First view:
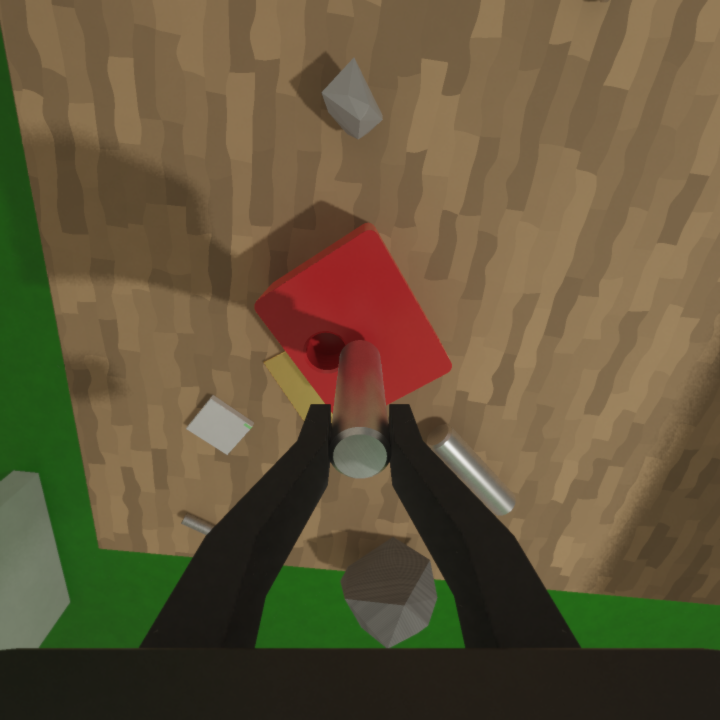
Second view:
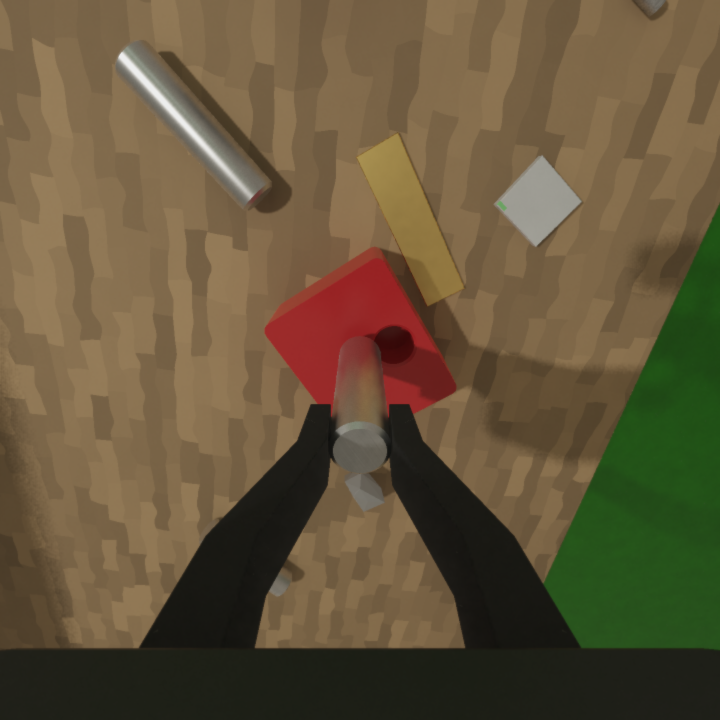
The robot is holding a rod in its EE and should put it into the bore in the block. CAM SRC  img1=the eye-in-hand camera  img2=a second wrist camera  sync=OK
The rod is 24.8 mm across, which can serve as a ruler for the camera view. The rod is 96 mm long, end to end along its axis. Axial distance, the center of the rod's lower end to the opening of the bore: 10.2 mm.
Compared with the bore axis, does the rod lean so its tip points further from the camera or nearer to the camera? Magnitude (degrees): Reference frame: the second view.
0°

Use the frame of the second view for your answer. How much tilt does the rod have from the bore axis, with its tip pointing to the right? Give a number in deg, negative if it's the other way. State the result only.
0

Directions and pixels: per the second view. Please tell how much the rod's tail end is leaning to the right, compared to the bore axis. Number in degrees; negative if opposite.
0

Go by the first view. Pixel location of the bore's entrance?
(326, 352)

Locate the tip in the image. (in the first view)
(360, 357)

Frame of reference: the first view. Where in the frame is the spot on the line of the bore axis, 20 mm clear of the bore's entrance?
(323, 366)

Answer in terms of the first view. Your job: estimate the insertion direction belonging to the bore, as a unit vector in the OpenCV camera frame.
[0.00, -0.40, 0.91]

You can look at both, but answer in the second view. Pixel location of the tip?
(359, 354)

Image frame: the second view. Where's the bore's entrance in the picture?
(394, 346)

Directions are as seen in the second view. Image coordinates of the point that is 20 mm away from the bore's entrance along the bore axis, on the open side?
(396, 359)

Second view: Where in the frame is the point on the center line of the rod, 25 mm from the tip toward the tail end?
(359, 372)

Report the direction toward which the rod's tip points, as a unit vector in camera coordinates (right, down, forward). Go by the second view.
[0.00, -0.40, 0.91]

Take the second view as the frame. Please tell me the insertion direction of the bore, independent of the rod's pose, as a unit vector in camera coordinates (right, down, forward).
[0.00, -0.40, 0.91]

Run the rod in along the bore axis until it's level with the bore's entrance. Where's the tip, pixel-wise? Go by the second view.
(359, 347)

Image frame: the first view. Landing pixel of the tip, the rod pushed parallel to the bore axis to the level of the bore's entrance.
(360, 351)
